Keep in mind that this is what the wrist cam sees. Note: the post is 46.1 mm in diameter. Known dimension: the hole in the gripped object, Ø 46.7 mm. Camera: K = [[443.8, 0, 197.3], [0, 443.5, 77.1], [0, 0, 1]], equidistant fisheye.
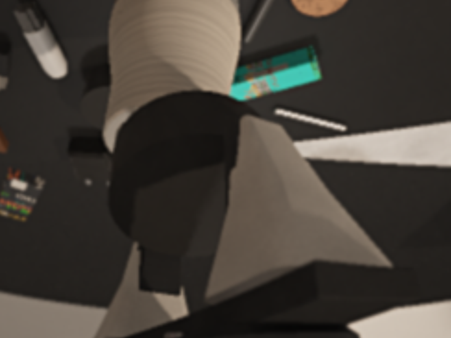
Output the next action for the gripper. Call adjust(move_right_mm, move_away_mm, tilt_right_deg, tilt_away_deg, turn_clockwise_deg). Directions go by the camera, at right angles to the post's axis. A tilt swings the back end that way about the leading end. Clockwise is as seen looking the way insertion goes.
adjust(-8.7, 14.5, -4, 17, 0)
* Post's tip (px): (167, 143)
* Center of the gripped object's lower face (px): (192, 156)
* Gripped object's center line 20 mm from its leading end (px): (197, 202)
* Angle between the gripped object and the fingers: 18°
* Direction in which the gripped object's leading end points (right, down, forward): [-0.07, -0.51, 0.86]
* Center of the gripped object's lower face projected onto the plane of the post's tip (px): (193, 120)
